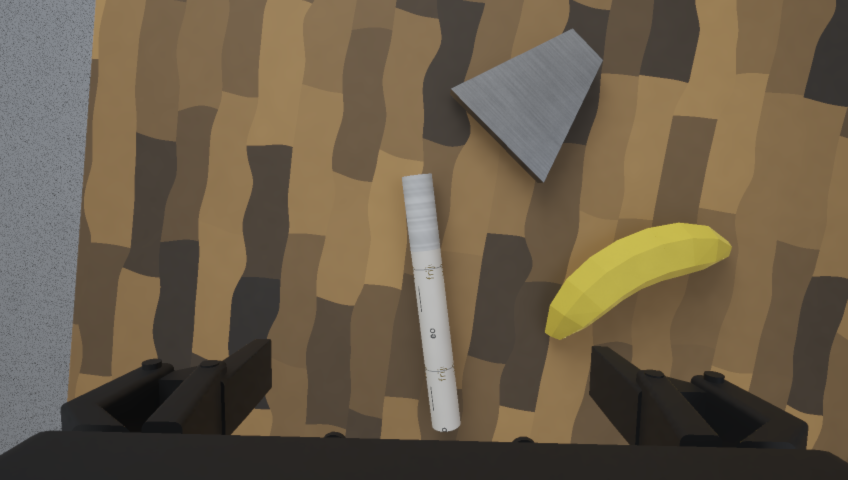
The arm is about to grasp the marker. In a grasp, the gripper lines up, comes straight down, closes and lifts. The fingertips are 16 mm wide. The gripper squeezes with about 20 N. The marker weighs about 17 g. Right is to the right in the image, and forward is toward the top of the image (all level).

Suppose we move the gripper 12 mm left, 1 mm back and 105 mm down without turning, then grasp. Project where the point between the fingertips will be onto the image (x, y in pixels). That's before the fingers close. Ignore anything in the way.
(410, 297)

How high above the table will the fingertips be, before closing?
8 mm

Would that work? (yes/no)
yes
